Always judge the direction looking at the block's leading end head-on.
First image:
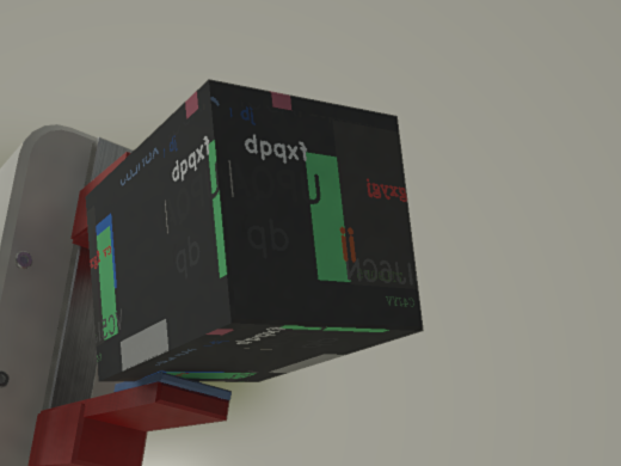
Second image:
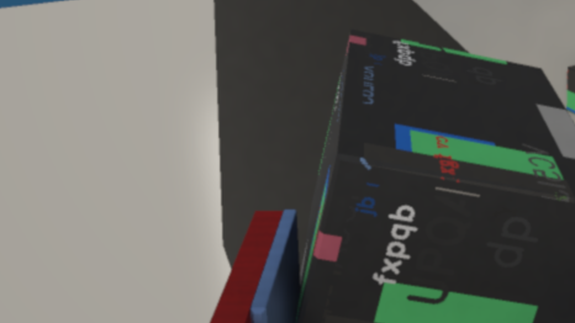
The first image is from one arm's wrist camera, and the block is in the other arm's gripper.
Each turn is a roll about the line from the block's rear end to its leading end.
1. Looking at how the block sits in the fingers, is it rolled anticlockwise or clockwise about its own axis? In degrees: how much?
Anticlockwise, 14°
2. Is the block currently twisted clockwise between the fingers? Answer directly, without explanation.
No
